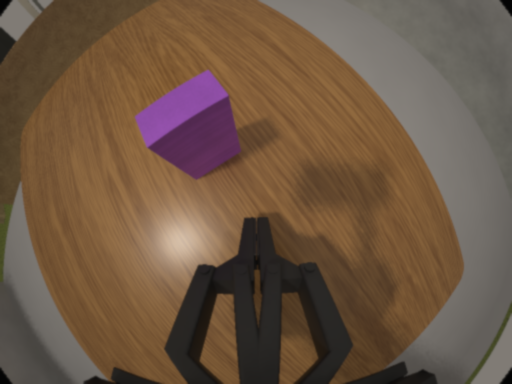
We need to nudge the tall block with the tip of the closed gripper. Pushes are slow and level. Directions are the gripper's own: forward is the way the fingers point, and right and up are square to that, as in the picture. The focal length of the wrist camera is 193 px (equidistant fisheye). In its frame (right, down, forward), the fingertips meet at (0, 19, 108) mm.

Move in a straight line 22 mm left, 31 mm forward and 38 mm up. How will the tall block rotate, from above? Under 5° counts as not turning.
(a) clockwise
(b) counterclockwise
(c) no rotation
b

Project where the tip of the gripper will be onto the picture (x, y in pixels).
(219, 144)

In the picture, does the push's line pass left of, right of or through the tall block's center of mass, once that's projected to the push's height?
Right of it

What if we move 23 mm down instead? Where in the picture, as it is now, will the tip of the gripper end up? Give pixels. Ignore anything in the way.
(256, 251)

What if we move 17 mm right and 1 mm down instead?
(285, 225)

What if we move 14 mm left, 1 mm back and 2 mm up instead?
(231, 224)

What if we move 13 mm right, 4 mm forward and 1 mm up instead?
(277, 220)
